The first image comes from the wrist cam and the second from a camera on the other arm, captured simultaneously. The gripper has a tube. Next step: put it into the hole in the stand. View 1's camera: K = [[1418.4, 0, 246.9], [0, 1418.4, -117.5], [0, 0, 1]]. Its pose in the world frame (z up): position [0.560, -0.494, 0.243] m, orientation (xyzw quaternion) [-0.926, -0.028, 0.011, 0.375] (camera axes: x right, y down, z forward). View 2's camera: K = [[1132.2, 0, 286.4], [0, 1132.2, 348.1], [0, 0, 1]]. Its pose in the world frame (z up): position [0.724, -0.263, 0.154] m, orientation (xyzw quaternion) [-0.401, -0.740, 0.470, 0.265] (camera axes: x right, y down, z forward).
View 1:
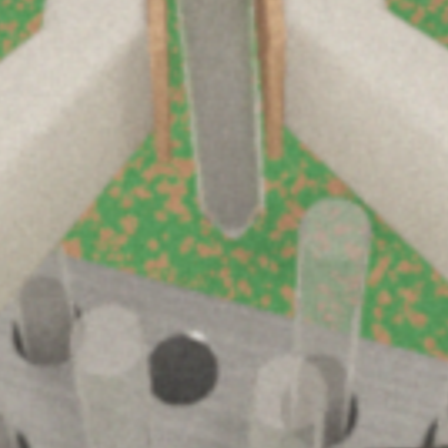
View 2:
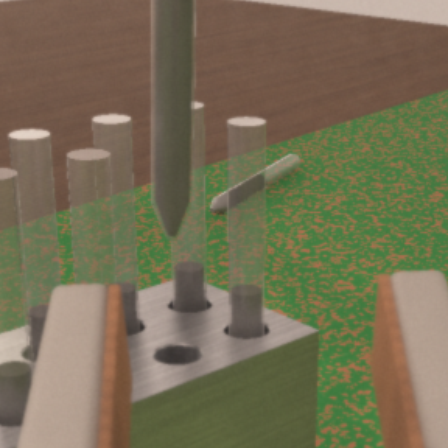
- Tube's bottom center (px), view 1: [234, 231]
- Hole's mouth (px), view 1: [181, 368]
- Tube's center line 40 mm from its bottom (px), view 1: [217, 38]
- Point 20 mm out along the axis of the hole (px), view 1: [176, 300]
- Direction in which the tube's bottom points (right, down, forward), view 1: [0.04, 0.70, 0.71]
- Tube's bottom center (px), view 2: [172, 239]
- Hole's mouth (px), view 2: [178, 353]
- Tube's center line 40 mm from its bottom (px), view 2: [173, 34]
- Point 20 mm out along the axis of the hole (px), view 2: [175, 268]
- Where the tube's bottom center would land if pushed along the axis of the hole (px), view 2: [175, 371]
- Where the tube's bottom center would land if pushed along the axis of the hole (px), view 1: [235, 337]

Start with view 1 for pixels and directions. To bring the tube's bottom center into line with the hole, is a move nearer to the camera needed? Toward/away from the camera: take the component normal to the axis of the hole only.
Yes

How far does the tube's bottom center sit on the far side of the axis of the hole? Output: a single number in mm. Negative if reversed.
4.2

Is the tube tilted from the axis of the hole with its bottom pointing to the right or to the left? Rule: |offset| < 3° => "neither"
neither

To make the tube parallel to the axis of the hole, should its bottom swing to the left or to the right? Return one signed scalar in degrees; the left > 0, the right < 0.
2

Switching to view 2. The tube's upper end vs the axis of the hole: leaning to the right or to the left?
Right

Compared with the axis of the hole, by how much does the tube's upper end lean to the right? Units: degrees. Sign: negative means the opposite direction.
2
